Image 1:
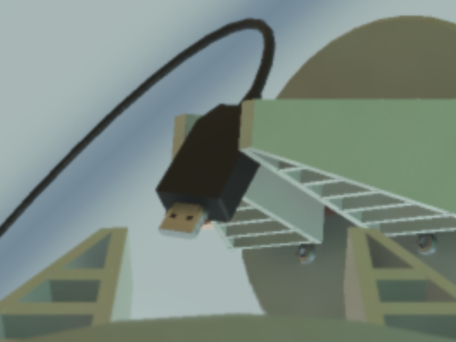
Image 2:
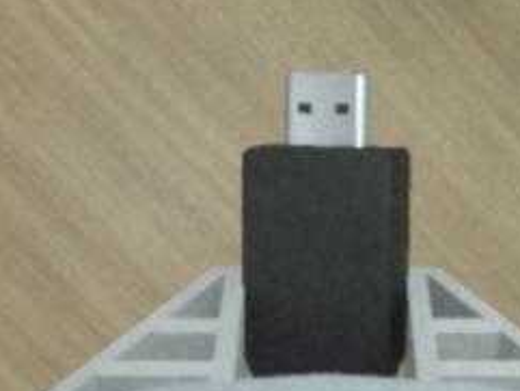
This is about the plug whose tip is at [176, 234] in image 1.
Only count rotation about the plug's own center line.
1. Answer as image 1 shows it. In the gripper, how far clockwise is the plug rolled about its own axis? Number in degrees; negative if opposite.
+18
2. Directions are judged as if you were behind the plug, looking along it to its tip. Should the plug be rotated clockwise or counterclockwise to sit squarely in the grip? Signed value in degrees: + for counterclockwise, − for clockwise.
-18
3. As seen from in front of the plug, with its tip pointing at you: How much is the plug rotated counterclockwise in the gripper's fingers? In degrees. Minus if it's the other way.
-18
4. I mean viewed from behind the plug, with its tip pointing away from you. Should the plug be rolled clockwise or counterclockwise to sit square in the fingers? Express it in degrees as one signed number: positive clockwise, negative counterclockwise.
+18
